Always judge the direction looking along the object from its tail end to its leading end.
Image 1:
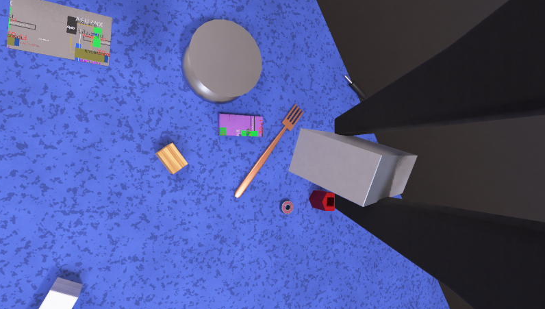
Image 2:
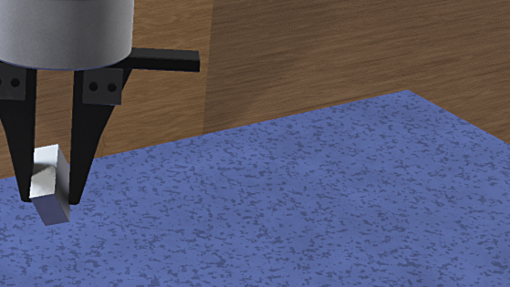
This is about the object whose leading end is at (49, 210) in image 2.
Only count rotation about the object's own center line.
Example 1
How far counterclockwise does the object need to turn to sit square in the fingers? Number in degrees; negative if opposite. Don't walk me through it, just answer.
20
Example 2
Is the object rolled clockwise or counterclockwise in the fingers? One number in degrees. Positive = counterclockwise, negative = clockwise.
-20
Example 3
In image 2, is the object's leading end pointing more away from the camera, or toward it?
toward
